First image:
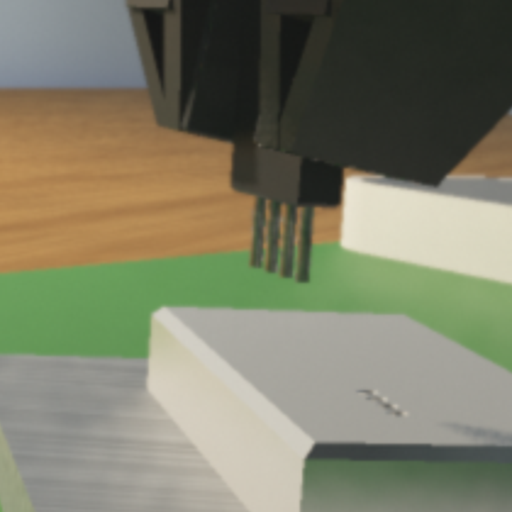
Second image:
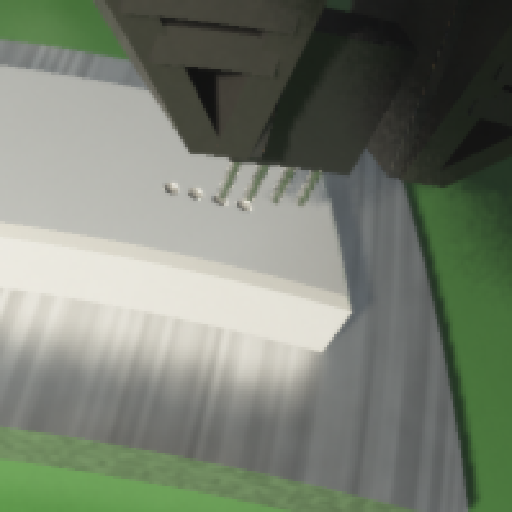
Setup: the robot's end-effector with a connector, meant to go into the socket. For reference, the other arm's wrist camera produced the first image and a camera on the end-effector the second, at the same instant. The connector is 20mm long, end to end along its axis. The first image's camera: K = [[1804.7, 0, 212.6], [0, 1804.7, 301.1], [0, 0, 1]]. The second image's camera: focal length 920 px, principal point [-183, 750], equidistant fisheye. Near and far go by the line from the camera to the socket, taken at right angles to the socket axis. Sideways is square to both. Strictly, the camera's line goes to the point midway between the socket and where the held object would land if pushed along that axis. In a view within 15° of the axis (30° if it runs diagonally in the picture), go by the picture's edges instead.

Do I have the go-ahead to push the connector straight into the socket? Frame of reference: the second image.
No. Twist the connector 13° clockwise, as seen from its upper end. Move the connector 4 mm left and 8 mm away from the camera. Then slide it straight in.

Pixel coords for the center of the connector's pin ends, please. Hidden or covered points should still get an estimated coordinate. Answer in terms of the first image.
[278, 274]

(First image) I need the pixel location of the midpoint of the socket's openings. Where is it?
[381, 402]

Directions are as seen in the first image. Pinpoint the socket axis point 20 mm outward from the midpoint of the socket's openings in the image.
[403, 141]

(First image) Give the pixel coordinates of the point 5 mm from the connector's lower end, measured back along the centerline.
[283, 207]

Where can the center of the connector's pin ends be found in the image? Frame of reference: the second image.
[261, 198]

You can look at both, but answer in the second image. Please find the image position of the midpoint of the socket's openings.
[208, 196]

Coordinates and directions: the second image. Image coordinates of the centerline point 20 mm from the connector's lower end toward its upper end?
[345, 24]

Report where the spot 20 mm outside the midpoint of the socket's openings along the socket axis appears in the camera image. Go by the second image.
[270, 46]

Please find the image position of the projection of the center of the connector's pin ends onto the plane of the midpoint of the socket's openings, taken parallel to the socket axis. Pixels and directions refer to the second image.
[227, 266]

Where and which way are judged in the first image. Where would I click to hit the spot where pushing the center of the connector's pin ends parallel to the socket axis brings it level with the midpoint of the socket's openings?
[268, 403]

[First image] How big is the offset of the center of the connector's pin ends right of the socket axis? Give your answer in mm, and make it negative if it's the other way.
-9

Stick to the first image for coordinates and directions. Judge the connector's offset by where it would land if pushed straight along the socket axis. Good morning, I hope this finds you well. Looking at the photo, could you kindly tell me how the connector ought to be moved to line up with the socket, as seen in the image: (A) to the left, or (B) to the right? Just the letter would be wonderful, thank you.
B
